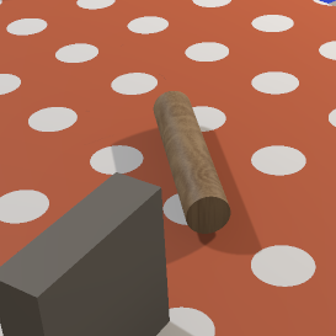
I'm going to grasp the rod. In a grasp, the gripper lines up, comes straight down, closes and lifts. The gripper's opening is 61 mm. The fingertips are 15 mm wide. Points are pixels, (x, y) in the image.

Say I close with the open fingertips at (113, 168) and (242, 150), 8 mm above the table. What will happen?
It's held firmly, and lifts cleanly.
